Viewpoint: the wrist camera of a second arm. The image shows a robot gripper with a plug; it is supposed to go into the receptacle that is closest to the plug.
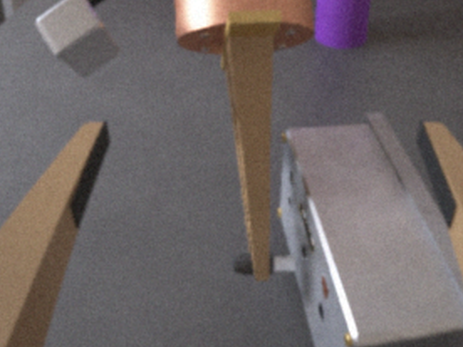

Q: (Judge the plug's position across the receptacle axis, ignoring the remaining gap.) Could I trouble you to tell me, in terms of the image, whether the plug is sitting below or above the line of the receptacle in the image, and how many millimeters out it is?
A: Below, 5.4 mm
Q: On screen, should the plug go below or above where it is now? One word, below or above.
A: above
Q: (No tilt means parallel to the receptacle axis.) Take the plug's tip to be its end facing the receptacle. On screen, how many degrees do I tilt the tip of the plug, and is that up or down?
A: 4°, up
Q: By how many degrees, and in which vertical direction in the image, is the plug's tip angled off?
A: 4° down
